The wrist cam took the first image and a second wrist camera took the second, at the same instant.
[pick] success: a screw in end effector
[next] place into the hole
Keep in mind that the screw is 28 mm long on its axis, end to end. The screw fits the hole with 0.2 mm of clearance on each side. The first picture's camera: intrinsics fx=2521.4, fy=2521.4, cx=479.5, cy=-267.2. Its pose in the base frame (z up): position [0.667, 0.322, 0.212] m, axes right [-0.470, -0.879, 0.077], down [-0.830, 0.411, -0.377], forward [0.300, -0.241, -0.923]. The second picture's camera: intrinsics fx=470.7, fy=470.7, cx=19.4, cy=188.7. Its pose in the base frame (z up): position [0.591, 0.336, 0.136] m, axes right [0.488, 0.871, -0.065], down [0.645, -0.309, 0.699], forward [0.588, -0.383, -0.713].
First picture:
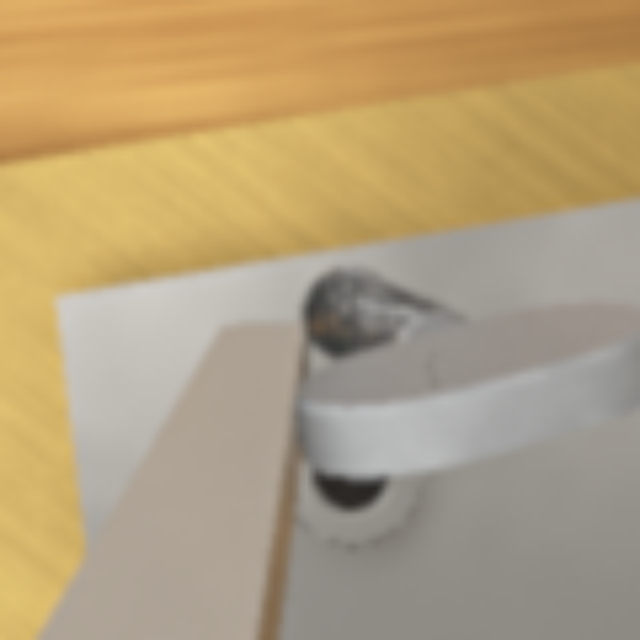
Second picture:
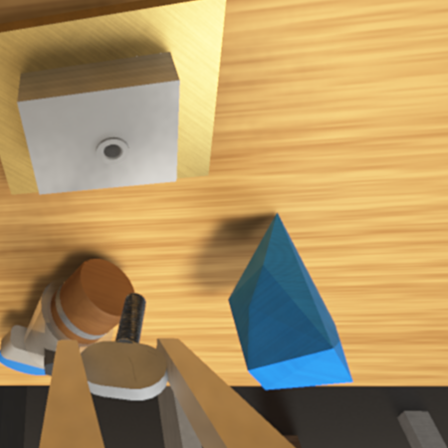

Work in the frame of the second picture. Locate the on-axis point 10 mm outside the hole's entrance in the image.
[115, 174]

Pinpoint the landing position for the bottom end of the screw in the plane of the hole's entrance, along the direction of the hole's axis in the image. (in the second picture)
[117, 160]

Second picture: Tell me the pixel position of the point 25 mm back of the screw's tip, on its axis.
[118, 381]

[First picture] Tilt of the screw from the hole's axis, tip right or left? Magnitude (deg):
Left, 16 degrees

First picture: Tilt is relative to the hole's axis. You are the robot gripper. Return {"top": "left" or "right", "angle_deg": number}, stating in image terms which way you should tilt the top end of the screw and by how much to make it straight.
{"top": "left", "angle_deg": 16}

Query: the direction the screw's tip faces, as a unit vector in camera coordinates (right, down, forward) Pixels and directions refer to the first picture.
[-0.34, 0.06, 0.94]

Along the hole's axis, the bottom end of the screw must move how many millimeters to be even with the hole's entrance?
50.5 mm

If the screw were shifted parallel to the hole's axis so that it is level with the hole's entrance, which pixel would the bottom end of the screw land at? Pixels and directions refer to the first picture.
[324, 426]

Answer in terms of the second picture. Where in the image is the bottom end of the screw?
[135, 300]

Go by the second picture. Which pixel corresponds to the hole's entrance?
[112, 152]

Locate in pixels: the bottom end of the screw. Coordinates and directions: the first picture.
[343, 311]

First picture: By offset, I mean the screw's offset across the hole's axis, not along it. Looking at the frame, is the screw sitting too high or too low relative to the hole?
Too high

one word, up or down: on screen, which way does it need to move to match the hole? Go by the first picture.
down

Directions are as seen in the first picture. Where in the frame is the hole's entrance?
[352, 472]

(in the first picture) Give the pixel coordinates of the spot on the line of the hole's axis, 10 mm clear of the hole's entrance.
[356, 456]

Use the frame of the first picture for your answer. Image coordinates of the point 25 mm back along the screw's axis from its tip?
[505, 397]

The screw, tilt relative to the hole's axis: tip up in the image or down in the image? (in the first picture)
Up

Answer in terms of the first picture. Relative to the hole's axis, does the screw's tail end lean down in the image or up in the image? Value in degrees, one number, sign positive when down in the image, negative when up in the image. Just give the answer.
17

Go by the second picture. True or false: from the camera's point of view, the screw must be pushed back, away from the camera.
False

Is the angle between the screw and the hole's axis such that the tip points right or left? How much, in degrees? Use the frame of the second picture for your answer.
Right, 12 degrees

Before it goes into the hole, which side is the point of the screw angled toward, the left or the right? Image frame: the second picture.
It's angled toward the right.
